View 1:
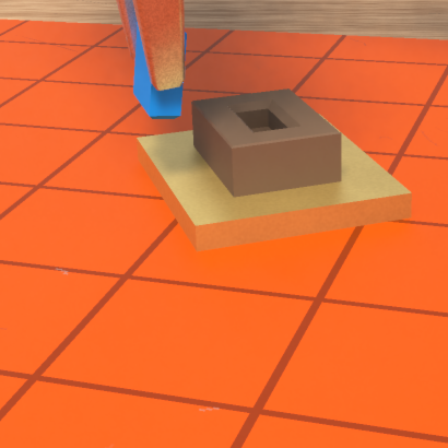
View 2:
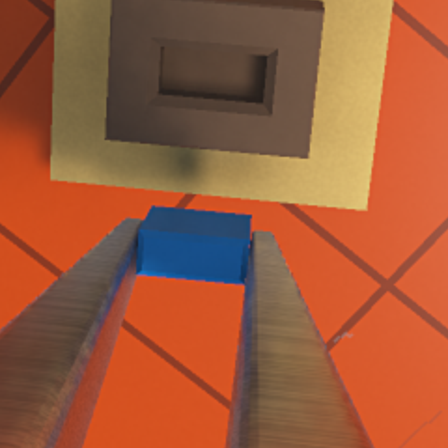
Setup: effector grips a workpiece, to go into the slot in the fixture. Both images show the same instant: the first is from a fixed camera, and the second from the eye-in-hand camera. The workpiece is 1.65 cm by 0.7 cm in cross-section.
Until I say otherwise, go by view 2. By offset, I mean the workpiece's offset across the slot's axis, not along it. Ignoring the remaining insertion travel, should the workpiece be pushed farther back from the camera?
No.

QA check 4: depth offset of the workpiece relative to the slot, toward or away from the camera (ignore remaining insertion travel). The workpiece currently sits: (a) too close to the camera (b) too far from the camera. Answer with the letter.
b

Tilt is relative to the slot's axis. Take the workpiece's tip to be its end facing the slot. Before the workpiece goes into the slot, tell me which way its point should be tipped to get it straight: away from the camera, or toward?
Toward
